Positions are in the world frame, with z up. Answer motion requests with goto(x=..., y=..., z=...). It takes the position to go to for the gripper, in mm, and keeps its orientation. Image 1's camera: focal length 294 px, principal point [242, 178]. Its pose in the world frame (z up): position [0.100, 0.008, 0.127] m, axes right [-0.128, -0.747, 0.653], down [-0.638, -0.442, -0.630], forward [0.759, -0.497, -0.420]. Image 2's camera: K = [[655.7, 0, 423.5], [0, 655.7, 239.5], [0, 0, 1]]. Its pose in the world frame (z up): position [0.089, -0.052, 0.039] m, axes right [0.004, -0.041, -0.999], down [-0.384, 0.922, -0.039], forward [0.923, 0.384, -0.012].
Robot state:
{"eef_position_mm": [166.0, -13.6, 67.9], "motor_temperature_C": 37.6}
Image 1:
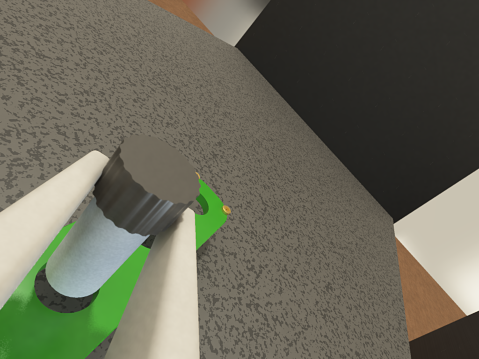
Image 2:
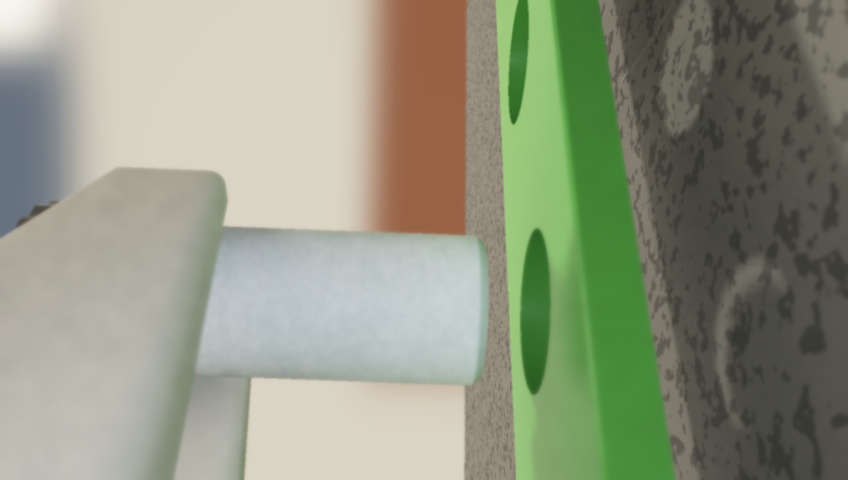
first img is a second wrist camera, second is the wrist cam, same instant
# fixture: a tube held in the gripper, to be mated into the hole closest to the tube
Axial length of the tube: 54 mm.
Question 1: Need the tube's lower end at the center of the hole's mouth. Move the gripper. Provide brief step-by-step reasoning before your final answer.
Now at [166.0, -13.6, 67.9]
Move by [-0.5, -0.5, -6.5]
x: 166.0 - 0.5 = 165.5
y: -13.6 - 0.5 = -14.1
z: 67.9 - 6.5 = 61.4
Answer: goto(x=165.5, y=-14.1, z=61.4)

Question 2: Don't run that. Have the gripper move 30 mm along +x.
goto(x=196.0, y=-13.6, z=67.9)

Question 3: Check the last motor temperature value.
37.6 C
